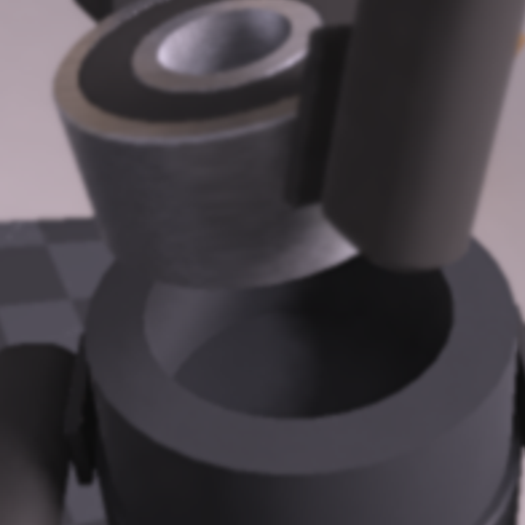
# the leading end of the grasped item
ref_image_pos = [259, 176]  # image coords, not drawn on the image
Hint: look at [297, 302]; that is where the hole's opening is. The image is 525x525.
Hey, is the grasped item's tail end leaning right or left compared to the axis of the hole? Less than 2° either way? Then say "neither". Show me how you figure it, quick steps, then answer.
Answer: Leading end at [259, 176]
10 mm back along its center line: [239, 94]
If it were straight, that would be at [252, 91]
The difference has a component of 13.7 px left
At about 10.15 px/mm, that's 13.7 / 10.15 = 1.3 mm
Its tail end leans asin(1.3 / 10) = 7° that way, so its leading end points right
Answer: left
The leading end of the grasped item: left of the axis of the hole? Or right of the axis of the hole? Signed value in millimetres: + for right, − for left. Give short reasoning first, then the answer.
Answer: Leading end at [259, 176], hole at [297, 302]
Gap along the axis ≈ 18.9 mm
Pushed straight in, it lands at [271, 318]
Its miss has a component of 27.4 px left
Scale that way ≈ 8.86 px/mm
Offset = 27.4 / 8.86 = 3.1 mm
Answer: -3.1
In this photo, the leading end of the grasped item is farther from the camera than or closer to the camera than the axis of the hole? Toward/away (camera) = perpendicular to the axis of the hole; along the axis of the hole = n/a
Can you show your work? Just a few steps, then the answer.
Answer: Leading end at [259, 176], hole at [297, 302]
Gap along the axis ≈ 18.9 mm
Pushed straight in, it lands at [271, 318]
Its miss has a component of 14.5 px closer to the camera
Scale that way ≈ 5.91 px/mm
Offset = 14.5 / 5.91 = 2.5 mm
Answer: closer
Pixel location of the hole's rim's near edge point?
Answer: [308, 418]
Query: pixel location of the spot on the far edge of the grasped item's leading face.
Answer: [255, 95]
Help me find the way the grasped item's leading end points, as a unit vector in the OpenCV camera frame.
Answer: [0.21, 0.85, 0.47]
